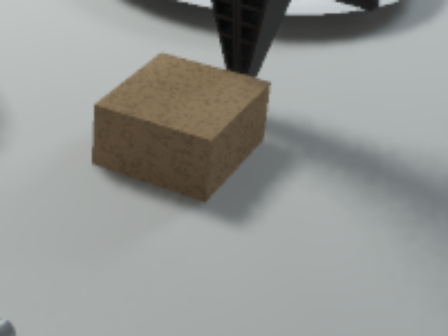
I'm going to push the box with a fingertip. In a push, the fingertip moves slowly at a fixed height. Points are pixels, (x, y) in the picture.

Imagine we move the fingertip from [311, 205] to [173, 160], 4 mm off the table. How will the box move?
It slides, and turns clockwise by about 25° (seen from above).
